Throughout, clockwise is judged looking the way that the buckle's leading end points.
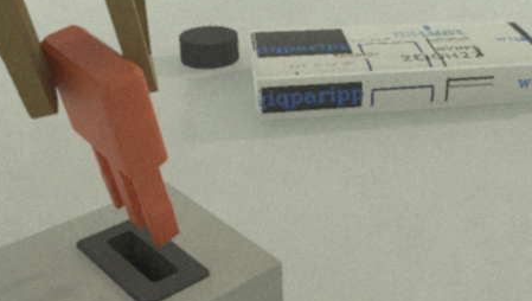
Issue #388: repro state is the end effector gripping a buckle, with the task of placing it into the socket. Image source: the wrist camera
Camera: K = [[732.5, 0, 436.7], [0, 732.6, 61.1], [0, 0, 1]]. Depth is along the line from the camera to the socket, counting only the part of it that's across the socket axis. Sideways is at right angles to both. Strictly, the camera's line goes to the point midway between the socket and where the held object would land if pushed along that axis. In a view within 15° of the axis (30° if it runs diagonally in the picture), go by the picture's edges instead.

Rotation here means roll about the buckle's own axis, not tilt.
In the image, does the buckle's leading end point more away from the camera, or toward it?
Away

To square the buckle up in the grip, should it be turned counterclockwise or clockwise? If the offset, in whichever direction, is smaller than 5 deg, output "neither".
Clockwise
